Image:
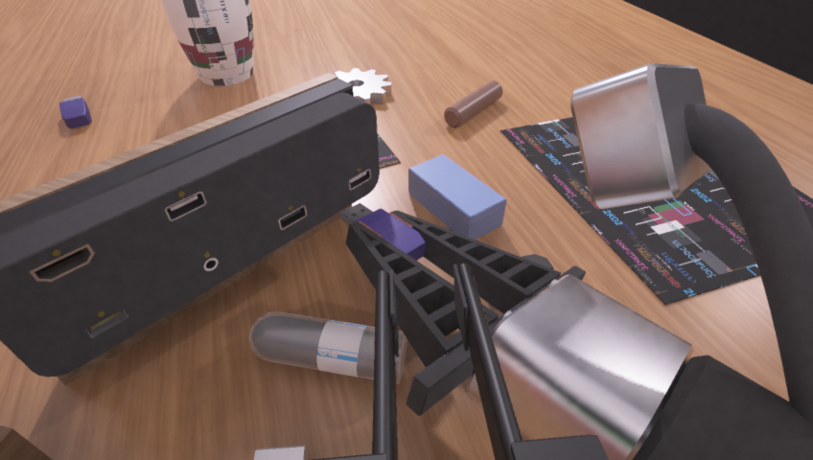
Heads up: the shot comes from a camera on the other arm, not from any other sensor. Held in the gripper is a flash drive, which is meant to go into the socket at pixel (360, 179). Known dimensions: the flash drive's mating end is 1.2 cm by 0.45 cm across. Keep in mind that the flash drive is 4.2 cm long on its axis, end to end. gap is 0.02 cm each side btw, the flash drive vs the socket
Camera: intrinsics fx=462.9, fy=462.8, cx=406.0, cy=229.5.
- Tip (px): (350, 210)
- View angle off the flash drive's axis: 52°
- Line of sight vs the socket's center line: 51°
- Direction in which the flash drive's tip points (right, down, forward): [-0.72, -0.47, 0.52]
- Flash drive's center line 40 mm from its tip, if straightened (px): (412, 253)
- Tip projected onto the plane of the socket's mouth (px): (341, 205)

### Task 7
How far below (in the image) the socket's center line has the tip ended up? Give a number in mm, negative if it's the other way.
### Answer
+15

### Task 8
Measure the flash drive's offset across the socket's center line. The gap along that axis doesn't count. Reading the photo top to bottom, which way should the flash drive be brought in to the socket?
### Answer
Toward the top

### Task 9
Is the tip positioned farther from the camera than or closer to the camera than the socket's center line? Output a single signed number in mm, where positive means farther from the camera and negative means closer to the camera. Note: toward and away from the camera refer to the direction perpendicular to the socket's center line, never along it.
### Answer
-1

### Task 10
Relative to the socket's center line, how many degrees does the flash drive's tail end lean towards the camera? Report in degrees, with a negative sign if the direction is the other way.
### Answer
0

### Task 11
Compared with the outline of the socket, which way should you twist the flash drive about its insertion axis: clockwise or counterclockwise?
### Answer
Twist it counterclockwise.

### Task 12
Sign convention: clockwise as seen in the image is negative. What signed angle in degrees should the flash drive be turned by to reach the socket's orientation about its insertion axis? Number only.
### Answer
7
